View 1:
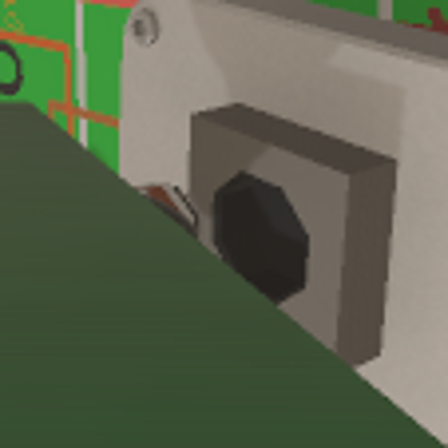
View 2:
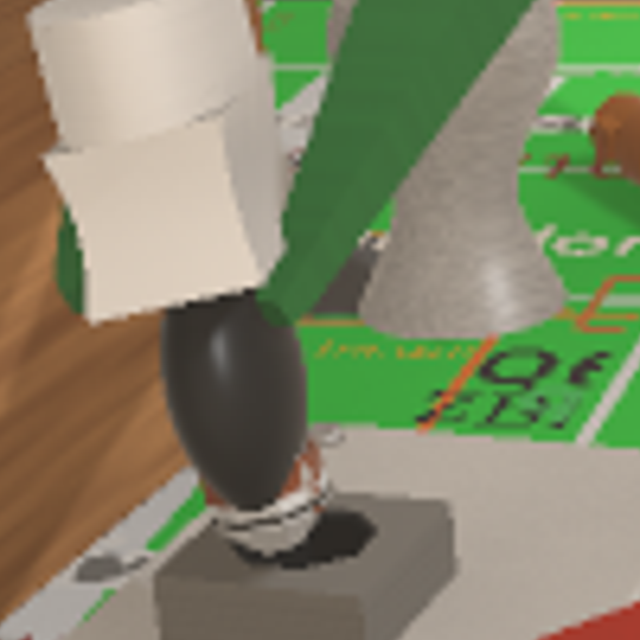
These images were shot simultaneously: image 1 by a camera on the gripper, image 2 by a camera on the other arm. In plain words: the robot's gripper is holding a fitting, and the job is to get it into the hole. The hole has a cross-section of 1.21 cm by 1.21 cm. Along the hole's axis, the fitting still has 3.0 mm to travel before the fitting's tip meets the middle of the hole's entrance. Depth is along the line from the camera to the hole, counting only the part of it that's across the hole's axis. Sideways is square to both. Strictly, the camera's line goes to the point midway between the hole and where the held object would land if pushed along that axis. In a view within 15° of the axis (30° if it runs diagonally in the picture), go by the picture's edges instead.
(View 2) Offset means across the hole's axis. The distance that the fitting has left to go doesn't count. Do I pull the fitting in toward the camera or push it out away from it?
Push it out away from the camera, 7 mm.
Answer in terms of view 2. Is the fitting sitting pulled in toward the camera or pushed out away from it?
Pulled in toward the camera, 7 mm.
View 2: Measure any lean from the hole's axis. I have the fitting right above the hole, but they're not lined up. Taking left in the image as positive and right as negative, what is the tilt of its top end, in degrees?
9°
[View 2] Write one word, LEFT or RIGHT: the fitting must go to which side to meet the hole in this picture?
RIGHT
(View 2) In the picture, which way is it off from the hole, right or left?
left
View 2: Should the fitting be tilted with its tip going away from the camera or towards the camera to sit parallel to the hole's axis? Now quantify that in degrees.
Away, 6°
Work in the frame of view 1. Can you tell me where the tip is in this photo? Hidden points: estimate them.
(186, 232)
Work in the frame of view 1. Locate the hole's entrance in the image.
(257, 238)
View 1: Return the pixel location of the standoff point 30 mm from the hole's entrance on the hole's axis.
(28, 317)
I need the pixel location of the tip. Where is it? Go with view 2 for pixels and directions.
(281, 543)
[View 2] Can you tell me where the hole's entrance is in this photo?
(303, 537)
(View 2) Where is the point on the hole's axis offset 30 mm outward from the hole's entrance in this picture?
(272, 237)
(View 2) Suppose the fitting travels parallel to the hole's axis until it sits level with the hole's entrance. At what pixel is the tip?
(284, 572)
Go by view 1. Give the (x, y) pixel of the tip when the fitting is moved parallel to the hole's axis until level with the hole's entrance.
(206, 226)
